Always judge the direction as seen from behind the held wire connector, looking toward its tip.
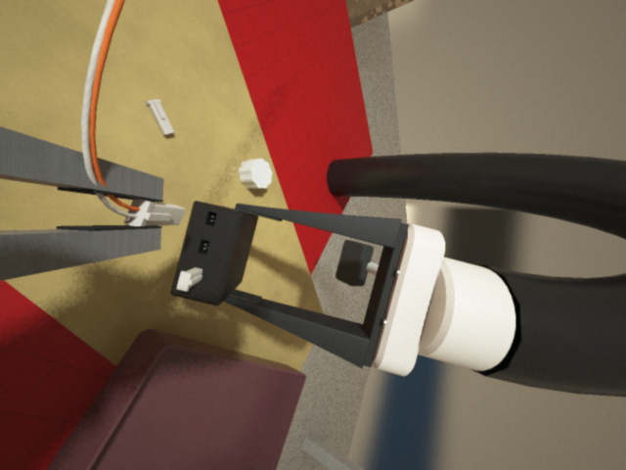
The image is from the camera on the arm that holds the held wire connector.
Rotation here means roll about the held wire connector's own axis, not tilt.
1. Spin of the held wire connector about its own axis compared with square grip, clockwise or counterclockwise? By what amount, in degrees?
19° clockwise

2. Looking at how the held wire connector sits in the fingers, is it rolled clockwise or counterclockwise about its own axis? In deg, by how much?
19° clockwise
